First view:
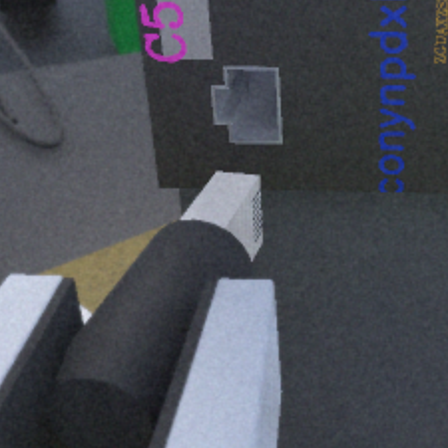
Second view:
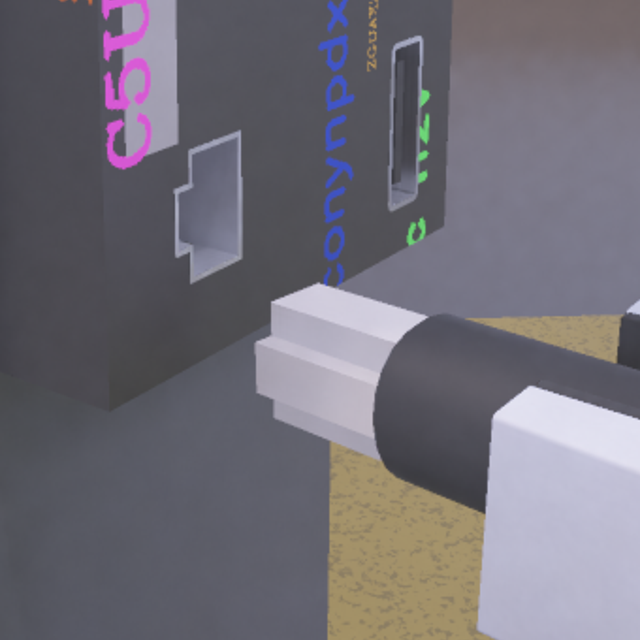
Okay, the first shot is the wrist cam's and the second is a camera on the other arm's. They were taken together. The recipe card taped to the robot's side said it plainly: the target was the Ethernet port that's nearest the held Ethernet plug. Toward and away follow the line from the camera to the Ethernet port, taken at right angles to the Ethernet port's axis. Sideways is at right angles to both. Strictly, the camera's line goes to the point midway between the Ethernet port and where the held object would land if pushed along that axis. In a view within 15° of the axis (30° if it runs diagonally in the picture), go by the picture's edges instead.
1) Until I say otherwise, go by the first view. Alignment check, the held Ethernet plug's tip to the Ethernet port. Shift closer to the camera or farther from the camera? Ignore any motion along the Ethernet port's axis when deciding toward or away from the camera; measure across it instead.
closer

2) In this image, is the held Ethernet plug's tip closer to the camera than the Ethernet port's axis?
no

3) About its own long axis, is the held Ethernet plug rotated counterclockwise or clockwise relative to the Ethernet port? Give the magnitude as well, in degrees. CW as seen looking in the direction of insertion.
0.0°
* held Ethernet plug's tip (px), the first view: [240, 206]
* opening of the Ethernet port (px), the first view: [253, 105]
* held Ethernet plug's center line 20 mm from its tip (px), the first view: [188, 287]
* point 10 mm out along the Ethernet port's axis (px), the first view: [241, 136]
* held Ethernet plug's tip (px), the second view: [294, 349]
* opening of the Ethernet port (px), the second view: [215, 206]
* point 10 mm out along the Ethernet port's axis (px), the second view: [302, 226]
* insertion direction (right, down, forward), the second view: [-0.75, -0.16, 0.64]
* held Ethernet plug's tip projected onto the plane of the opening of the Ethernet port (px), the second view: [210, 324]
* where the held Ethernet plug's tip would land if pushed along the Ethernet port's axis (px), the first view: [252, 172]

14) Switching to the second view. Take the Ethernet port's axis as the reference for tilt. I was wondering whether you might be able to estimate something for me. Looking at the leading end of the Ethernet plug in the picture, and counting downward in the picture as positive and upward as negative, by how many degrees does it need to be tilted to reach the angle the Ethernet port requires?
+1.7°

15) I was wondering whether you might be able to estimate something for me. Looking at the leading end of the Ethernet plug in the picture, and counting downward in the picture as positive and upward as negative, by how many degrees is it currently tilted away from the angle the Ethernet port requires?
-1.7°
